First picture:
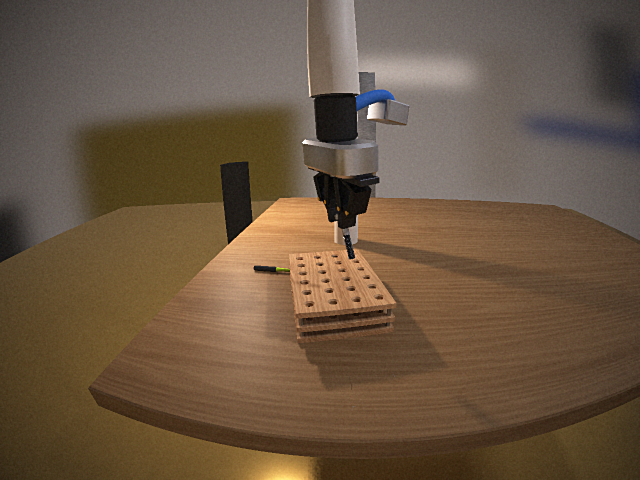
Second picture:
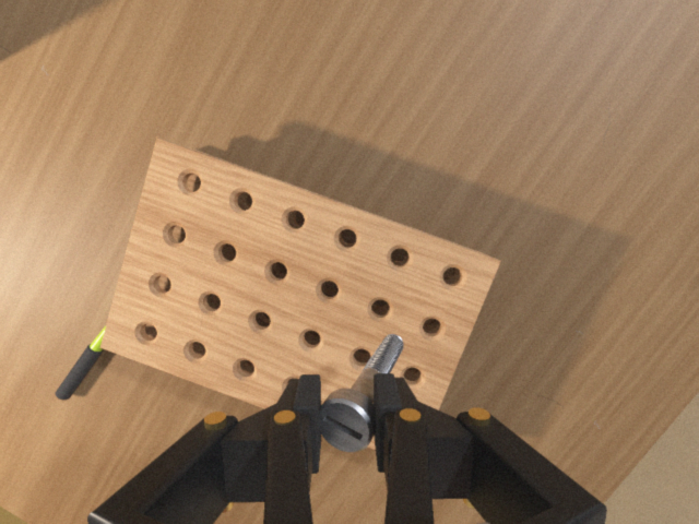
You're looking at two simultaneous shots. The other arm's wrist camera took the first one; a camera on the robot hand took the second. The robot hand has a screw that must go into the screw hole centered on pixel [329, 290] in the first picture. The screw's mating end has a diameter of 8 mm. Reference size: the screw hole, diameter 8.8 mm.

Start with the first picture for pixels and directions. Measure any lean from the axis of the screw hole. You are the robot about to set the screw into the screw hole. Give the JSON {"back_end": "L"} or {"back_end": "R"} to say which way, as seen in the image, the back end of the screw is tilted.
{"back_end": "L"}

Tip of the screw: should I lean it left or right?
Left.

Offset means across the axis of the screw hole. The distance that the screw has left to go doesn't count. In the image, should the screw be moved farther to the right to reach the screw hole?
No

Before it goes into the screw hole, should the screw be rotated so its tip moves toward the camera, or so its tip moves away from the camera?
It should be rotated so its tip moves away from the camera.

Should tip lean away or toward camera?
away

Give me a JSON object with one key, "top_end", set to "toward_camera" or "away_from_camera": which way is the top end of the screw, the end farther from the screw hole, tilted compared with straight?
{"top_end": "away_from_camera"}
